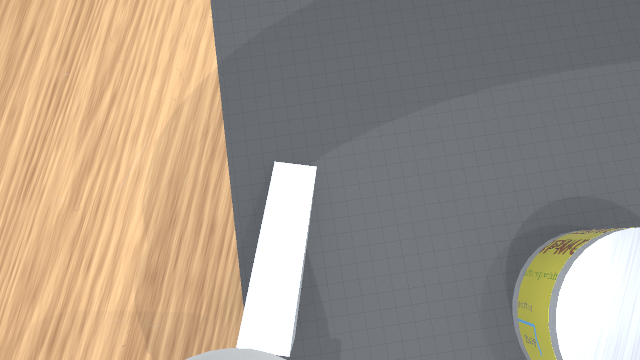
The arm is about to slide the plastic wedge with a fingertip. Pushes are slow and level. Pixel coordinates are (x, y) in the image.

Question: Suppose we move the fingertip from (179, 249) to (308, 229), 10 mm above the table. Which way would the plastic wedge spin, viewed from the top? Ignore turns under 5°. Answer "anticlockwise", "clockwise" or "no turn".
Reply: clockwise
